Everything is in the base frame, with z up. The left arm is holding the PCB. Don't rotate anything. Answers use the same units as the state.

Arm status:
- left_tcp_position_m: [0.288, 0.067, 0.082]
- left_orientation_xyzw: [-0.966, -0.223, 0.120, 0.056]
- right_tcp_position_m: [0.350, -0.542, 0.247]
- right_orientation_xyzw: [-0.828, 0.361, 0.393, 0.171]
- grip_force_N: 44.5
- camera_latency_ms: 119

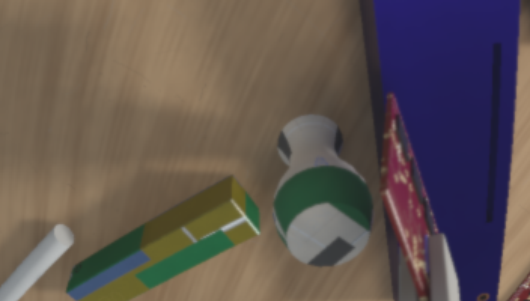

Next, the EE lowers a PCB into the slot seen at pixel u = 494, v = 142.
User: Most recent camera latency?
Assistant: 119 ms

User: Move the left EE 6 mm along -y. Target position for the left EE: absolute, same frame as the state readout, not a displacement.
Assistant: [0.288, 0.061, 0.082]

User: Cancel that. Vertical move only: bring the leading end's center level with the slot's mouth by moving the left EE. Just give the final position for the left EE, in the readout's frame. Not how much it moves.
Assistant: [0.288, 0.067, 0.060]
